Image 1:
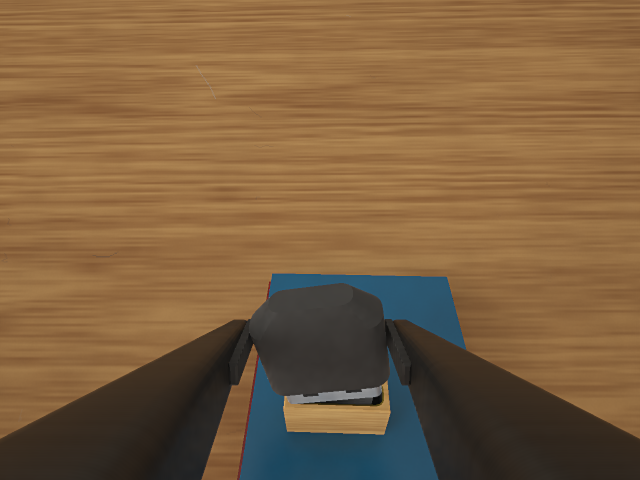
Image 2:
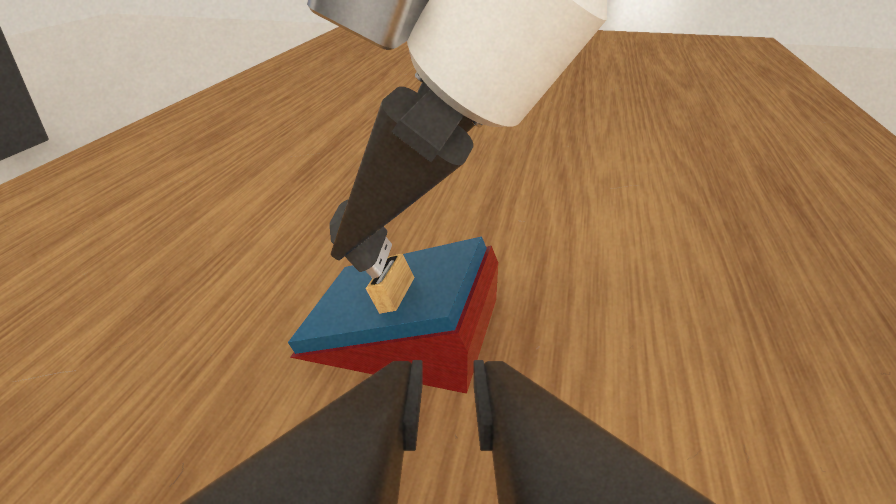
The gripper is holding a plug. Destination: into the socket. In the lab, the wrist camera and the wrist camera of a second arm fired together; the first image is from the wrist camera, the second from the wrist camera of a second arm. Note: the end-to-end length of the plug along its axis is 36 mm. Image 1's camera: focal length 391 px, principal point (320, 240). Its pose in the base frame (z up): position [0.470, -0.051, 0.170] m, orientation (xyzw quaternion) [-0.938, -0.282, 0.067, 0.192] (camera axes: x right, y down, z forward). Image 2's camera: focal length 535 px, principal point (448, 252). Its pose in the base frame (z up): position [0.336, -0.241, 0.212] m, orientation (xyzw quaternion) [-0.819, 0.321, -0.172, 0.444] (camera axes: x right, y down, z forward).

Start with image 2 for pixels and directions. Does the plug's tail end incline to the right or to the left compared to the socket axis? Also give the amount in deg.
13° left
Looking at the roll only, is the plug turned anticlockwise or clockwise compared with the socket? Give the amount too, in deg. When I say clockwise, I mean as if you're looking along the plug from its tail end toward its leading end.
2° anticlockwise
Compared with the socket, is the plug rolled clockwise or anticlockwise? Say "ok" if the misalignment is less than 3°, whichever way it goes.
ok
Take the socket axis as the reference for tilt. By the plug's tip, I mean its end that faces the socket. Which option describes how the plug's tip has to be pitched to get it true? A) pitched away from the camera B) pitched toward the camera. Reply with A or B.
B
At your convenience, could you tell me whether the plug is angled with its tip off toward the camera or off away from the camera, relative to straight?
Away
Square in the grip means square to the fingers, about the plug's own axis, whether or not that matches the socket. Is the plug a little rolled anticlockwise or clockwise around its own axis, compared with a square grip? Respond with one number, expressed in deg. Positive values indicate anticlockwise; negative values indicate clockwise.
-1
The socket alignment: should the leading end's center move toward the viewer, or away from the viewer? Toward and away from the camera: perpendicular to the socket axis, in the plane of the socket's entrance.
Away
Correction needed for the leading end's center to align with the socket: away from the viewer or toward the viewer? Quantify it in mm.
2 mm away
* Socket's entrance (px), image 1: (336, 392)
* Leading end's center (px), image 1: (334, 390)
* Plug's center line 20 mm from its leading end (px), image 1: (321, 343)
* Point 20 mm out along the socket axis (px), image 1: (338, 357)
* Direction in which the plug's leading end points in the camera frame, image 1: [0.17, 0.81, 0.57]
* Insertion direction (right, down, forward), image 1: [0.01, 0.72, 0.69]
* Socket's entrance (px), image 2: (384, 269)
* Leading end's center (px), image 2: (382, 260)
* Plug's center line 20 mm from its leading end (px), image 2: (359, 234)
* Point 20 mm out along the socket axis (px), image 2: (368, 238)
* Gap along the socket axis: 6 mm
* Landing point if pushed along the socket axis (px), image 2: (387, 270)
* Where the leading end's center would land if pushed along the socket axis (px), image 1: (333, 399)
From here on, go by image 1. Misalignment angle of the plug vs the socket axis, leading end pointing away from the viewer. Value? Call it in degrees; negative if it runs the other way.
-8
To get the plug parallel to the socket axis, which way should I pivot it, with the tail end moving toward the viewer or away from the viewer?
Toward
